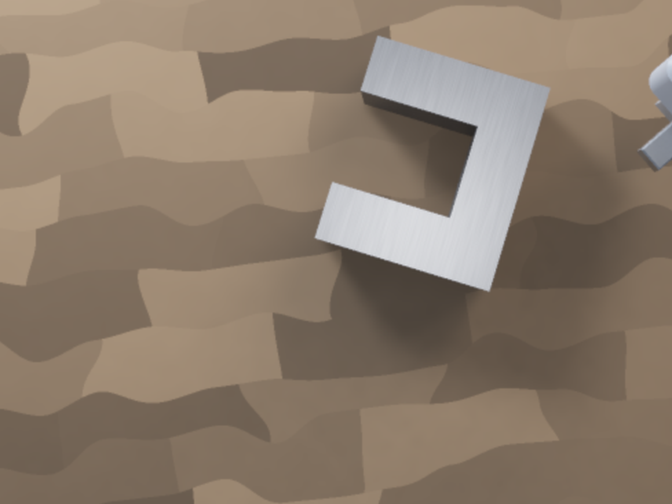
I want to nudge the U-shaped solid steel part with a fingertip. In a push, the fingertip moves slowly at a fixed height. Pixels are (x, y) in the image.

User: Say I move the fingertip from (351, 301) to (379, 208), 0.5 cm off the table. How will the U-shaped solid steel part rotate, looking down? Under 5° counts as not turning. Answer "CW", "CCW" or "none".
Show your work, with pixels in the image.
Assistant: In the image, it goes mostly up.
The center of mass is at (443, 170).
The push's line passes left of the center of mass.
Pushing up, left of the center of mass, turns it clockwise.
Answer: CW
